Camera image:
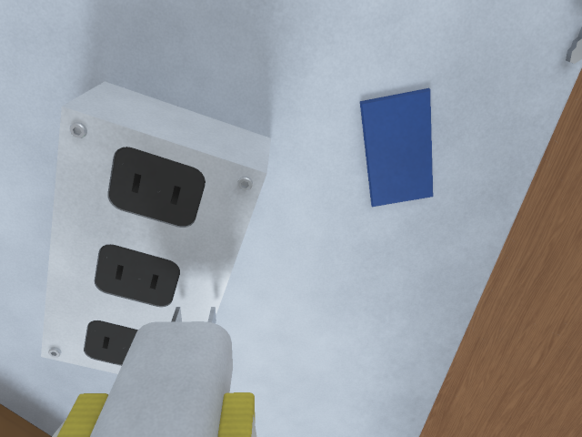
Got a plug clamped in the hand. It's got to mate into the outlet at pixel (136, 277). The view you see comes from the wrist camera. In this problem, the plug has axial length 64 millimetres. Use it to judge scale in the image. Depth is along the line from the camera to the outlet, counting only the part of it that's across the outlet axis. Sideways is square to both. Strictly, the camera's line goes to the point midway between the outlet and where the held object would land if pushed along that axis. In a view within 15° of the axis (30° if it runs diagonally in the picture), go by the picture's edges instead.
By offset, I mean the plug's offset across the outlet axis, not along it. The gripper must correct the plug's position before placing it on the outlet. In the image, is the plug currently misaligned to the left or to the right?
To the right

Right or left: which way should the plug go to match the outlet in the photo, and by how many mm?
Left, 24.7 mm

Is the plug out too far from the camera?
Yes

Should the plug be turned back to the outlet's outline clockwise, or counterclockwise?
clockwise

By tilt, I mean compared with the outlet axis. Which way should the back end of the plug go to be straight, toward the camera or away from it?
Away from the camera, by 5°.

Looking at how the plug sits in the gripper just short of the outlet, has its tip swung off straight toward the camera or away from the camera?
Its tip has swung 5° away from the camera.
